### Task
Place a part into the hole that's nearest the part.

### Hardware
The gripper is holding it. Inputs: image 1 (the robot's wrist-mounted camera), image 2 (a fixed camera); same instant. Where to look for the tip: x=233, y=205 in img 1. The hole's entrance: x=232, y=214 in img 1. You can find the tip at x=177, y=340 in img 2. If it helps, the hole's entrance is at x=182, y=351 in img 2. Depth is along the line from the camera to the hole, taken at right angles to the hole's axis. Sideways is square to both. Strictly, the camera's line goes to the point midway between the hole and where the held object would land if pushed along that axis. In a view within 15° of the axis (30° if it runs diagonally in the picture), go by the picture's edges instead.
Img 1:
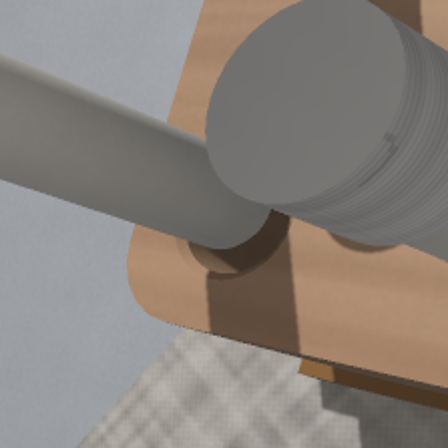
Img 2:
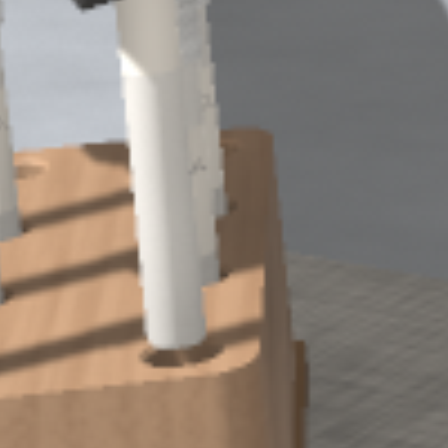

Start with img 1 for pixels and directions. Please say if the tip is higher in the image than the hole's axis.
Yes

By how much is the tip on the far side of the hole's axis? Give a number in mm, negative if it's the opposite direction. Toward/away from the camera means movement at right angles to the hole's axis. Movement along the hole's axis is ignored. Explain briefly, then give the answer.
Img 1: tip at x=233, y=205, hole at x=232, y=214
Img 2: tip at x=177, y=340, hole at x=182, y=351
Let g be the gap along the axis, d the offset away from img 1's camera, and s the offset downward in img 1
s ≈ -0.9 mm
In img 1 it looks 0.4 mm out along the axis: 0.58 g + 0.81 d = 0.4
In img 2 it looks 1.9 mm out along the axis: 0.94 g - 0.32 d - 0.09 s = 1.9
Solving: g = 1.7 mm, d = -0.7 mm
So: -0.7

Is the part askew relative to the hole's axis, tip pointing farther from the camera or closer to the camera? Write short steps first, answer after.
Tip at x=233, y=205
30 mm back along its center line: x=52, y=137
If it were straight, that would be at x=44, y=133
The difference has a component of 8.4 px closer to the camera
At about 7.99 px/mm, that's 8.4 / 7.99 = 1.1 mm
Its rear end leans asin(1.1 / 30) = 2° that way, so its tip points farther from the camera
So: Farther

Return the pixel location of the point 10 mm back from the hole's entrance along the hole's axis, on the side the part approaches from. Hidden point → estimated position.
x=176, y=193

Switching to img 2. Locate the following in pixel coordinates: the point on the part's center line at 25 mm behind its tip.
x=163, y=190

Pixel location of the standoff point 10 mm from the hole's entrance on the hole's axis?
x=176, y=292

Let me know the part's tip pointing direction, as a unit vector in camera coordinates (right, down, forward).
[0.08, 0.99, 0.09]

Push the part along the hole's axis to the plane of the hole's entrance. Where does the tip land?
x=178, y=350

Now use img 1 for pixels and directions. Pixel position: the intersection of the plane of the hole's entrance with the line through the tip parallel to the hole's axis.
x=242, y=208
